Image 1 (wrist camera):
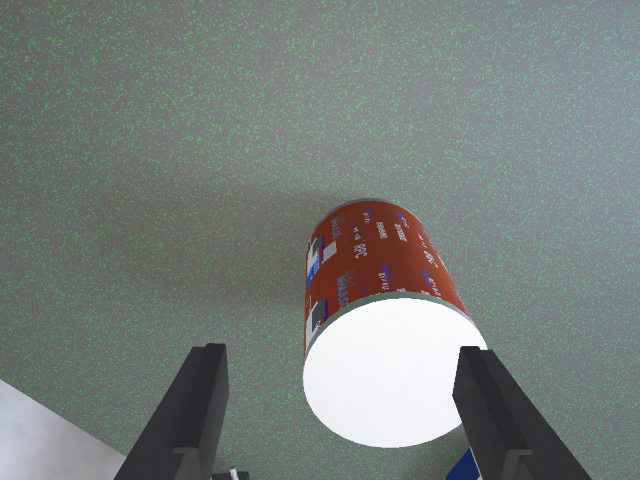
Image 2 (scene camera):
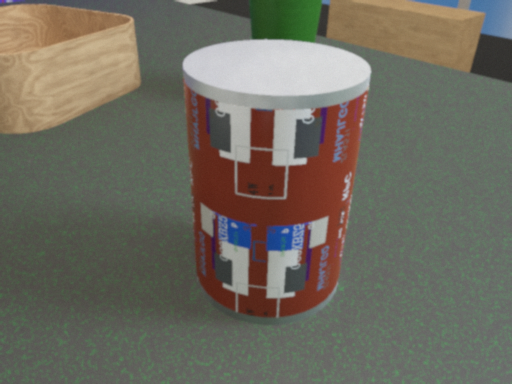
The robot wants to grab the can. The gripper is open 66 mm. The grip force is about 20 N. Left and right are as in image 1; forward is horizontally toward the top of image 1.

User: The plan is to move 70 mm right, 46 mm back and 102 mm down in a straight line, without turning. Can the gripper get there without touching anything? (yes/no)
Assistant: no
